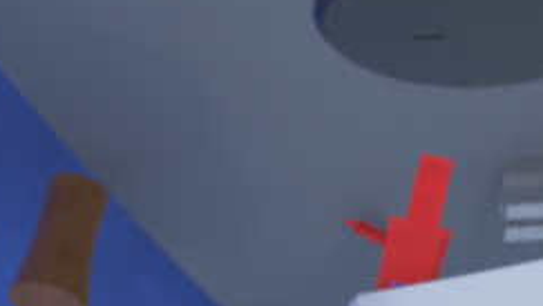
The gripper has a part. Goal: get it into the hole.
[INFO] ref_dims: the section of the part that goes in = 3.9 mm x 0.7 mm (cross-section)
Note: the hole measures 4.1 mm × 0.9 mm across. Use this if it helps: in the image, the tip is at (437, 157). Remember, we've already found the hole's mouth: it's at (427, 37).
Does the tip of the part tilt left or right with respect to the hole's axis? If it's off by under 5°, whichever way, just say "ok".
right

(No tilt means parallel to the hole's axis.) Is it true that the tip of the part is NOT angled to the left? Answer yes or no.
yes

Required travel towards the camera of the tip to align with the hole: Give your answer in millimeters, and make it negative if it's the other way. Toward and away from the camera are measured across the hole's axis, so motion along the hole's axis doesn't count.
-0.8

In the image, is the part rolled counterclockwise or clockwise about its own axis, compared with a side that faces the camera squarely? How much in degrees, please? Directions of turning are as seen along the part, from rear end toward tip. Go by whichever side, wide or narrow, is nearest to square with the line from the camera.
Hard to tell from this view: probably between 1° clockwise and 32° counterclockwise. I'd look again from closer, or from another side.

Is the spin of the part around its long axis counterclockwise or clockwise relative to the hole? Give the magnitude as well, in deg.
Can't tell exactly from this view: probably between 7° clockwise and 25° counterclockwise. A closer look or another angle would help.

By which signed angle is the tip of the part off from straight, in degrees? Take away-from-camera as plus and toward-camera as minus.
-13°
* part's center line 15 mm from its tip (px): (408, 277)

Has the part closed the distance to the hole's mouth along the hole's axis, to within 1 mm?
no
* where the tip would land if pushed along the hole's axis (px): (438, 35)
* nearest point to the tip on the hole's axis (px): (425, 159)
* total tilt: 18°
